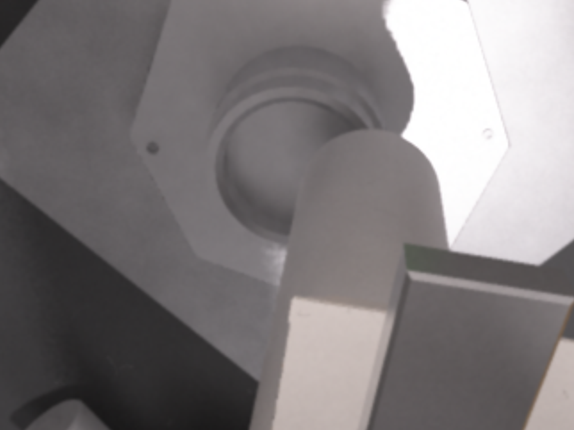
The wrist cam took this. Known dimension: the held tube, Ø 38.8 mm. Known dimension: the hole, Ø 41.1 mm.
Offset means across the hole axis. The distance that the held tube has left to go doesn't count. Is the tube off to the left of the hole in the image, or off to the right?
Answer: It's off to the right.
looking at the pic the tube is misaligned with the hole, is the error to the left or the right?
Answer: to the right
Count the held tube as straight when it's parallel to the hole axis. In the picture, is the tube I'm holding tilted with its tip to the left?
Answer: No
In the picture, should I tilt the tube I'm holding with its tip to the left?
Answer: Yes
